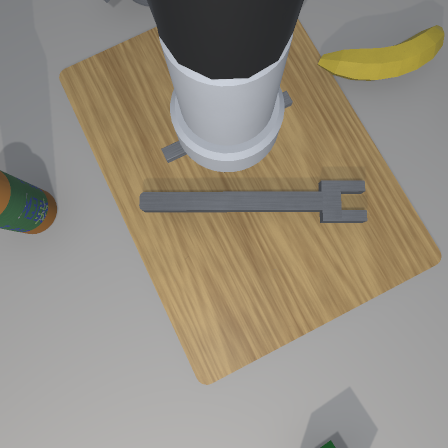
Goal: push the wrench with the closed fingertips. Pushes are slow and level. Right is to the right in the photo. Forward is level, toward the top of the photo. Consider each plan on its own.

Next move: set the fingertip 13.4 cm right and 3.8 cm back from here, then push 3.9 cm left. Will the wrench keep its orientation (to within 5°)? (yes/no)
yes

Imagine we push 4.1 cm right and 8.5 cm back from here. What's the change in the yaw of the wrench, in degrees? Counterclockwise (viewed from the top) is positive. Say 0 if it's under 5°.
40

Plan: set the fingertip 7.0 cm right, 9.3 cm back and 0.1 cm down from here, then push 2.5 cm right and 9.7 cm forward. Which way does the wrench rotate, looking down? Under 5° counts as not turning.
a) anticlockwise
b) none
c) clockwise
a

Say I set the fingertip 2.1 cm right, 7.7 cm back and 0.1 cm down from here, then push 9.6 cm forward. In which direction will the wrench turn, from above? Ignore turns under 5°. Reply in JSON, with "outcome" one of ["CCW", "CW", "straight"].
{"outcome": "CW"}

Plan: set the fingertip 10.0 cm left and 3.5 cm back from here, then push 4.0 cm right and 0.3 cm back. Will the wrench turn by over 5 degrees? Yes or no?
No
